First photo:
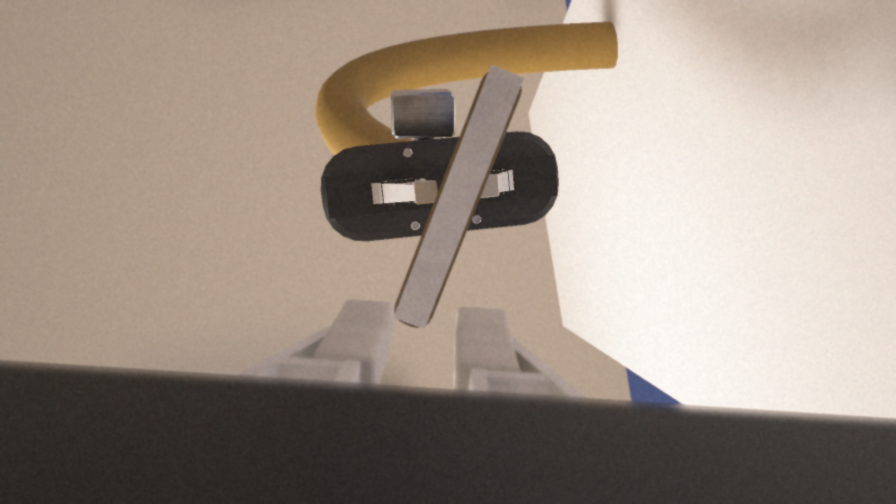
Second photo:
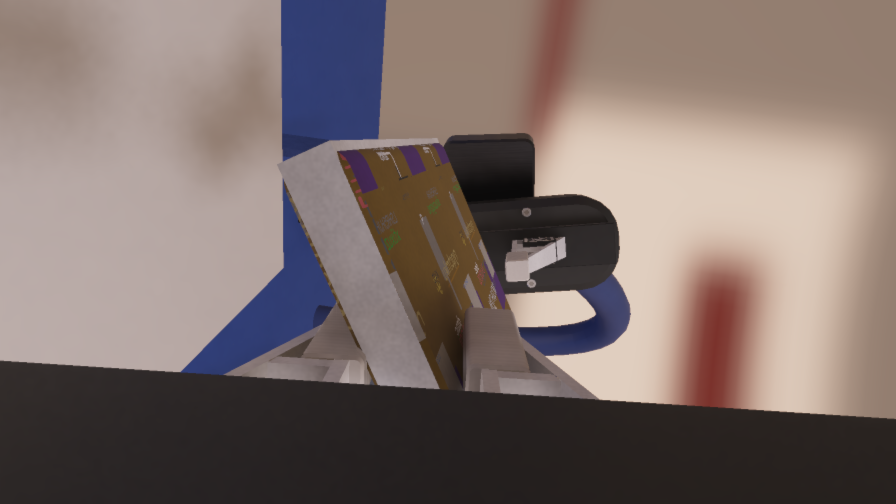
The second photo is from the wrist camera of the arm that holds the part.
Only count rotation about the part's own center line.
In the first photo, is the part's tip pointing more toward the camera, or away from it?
toward

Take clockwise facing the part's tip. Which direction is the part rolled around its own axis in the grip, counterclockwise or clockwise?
clockwise
